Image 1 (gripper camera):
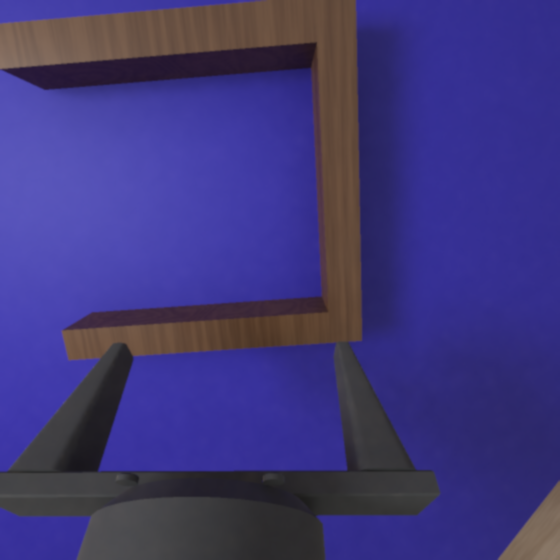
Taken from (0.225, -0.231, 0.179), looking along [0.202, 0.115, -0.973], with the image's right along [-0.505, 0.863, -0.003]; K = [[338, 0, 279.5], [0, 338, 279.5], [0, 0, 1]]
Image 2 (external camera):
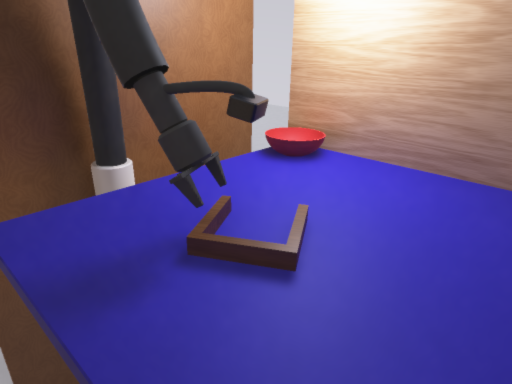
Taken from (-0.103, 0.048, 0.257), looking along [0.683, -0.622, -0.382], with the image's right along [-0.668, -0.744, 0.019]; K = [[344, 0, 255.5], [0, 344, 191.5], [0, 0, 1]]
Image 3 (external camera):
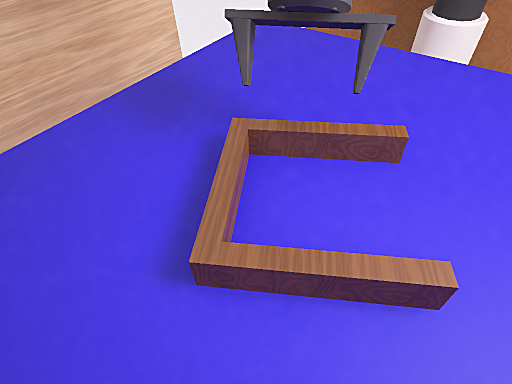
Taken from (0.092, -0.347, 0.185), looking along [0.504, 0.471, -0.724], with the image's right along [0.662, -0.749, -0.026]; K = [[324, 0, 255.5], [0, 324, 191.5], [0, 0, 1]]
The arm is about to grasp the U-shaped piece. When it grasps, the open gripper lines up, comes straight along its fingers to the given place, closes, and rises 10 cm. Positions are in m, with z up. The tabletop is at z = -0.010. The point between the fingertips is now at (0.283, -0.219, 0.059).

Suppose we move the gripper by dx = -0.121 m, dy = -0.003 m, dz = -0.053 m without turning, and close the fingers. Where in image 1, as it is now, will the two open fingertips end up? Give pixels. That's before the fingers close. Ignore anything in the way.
(280, 91) and (450, 89)

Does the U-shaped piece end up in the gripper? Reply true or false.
true

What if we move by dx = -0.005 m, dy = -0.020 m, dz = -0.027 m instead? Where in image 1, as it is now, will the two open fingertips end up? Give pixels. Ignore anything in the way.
(120, 294) and (294, 293)

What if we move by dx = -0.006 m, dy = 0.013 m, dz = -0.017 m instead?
(179, 336) and (361, 335)

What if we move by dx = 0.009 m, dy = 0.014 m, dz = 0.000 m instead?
(153, 384) and (353, 383)

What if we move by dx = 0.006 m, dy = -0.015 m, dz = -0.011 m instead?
(103, 333) and (293, 332)

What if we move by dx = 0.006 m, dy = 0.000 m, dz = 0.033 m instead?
(73, 415) and (341, 413)

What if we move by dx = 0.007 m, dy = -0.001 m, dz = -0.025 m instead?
(144, 337) and (315, 336)
